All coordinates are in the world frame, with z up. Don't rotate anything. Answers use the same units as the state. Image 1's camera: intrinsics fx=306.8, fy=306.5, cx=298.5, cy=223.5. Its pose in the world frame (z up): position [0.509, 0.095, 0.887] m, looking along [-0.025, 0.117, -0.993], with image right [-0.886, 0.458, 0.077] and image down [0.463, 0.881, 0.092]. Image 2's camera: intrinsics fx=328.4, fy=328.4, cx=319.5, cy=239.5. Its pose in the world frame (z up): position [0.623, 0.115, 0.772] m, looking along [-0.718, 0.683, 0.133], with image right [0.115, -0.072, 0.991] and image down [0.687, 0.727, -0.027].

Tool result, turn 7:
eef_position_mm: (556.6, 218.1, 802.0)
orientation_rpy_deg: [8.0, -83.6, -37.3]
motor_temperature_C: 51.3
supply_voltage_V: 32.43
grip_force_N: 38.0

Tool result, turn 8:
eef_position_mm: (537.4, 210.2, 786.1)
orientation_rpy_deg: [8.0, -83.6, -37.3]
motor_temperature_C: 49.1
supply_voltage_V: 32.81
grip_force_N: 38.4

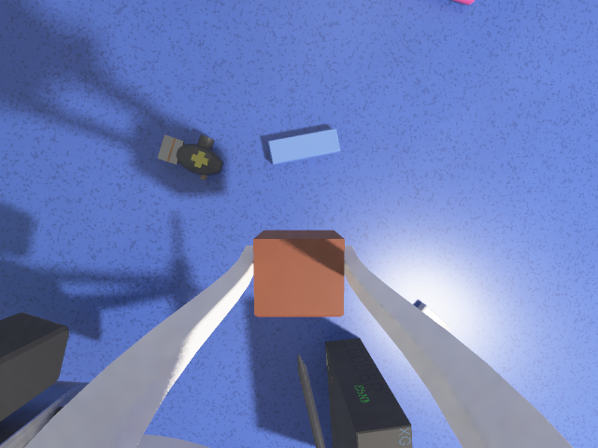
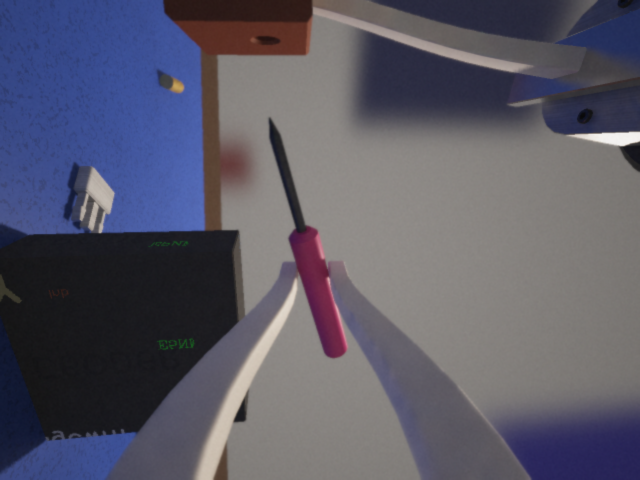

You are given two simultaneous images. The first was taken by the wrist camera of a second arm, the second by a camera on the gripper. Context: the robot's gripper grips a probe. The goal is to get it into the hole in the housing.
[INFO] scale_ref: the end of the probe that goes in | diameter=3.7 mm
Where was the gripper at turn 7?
(556.6, 218.1, 802.0)

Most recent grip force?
38.4 N
